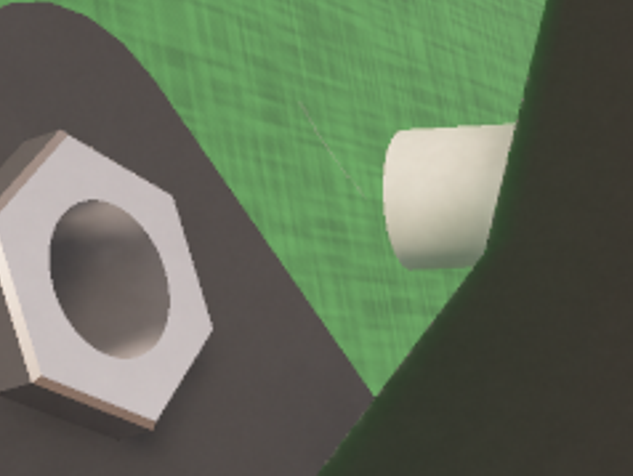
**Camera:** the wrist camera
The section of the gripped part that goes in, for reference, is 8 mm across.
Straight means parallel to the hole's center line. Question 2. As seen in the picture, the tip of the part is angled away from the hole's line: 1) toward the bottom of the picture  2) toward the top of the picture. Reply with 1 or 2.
2
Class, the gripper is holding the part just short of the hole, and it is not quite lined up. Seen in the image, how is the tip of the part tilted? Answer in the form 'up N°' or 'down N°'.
up 13°
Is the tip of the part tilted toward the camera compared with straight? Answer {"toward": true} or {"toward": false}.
{"toward": true}
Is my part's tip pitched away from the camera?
No.
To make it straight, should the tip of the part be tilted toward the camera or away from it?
The tip should be tilted 9° away from the camera.
